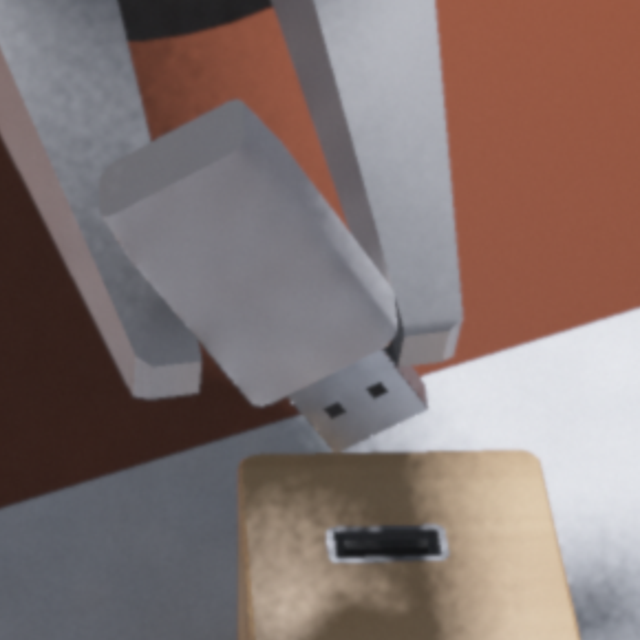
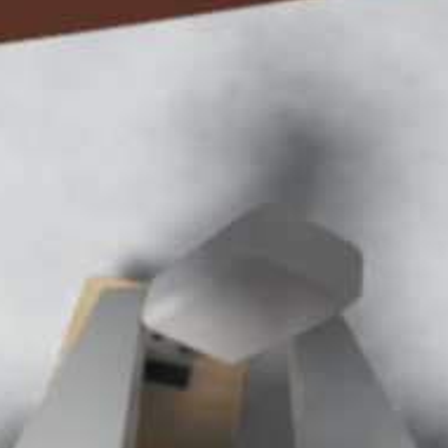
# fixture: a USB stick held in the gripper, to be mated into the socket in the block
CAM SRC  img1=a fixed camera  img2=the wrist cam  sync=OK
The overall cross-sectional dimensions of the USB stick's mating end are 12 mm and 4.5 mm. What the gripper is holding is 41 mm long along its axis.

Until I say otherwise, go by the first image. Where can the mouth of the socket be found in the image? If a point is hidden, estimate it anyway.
(387, 543)
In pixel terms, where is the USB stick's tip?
(381, 419)
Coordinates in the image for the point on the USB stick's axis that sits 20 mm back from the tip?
(284, 299)
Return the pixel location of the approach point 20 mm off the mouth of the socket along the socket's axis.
(395, 406)
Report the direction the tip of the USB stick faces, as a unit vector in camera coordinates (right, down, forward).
[0.45, 0.59, 0.67]
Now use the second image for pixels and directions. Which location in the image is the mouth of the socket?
(157, 371)
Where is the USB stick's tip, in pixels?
(157, 340)
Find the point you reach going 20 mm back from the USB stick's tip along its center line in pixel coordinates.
(222, 306)
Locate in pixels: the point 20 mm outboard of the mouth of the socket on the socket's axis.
(148, 331)
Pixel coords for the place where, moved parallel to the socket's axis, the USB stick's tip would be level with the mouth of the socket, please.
(164, 375)
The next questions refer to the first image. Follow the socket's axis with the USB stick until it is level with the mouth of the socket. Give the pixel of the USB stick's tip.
(374, 540)
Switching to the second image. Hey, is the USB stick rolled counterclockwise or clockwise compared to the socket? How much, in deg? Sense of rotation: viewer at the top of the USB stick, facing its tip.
2° clockwise
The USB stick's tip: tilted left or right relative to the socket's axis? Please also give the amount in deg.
31° left
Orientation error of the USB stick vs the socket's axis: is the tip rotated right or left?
Left
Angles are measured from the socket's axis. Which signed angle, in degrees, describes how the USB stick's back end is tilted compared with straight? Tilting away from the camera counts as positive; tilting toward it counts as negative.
-12°
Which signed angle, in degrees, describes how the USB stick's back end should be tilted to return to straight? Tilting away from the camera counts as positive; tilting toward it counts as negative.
+12°
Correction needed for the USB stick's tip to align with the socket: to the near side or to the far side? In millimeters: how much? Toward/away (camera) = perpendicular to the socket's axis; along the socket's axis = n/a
1.1 mm to the far side
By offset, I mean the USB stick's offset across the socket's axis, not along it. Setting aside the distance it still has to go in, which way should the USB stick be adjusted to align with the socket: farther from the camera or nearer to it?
Farther
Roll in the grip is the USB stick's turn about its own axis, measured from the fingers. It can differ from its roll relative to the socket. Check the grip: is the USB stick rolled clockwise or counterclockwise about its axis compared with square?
Clockwise
